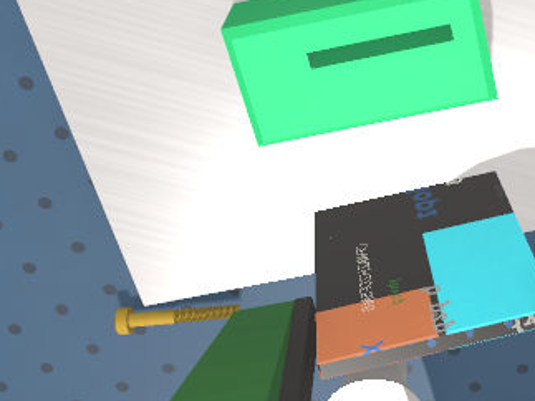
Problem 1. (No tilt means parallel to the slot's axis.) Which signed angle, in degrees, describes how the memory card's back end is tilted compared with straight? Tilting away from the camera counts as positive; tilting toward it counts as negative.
-4.1°
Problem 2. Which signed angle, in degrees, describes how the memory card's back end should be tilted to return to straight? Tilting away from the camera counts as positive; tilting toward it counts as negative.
+4.1°
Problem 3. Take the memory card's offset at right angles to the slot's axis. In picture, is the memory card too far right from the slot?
Yes
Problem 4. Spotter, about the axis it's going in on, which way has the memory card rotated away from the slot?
Clockwise
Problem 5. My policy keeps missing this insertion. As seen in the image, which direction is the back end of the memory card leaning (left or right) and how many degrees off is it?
Right, 5.3 degrees
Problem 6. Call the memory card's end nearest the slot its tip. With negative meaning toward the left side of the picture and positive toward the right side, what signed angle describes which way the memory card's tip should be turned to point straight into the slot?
+5.3°
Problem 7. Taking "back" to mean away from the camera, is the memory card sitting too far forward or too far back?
too far back
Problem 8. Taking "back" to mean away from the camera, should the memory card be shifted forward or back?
forward
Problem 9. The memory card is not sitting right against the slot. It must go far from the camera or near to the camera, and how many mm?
Near to the camera, by 4 mm.
